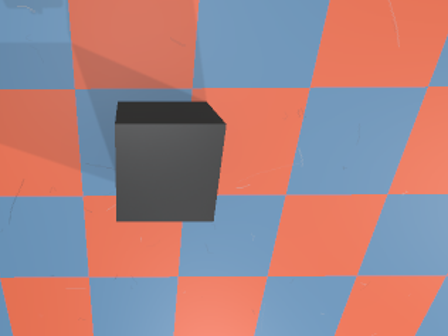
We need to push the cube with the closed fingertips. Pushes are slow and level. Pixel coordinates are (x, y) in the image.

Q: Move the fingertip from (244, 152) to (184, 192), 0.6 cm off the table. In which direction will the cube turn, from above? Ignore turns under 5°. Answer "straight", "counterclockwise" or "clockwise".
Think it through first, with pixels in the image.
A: In the image, it goes mostly left.
The center of mass is at (163, 159). Projected to the push's height, it's at (161, 149).
The push's line passes below the center of mass.
Pushing left, below the center of mass, turns it clockwise.
Answer: clockwise
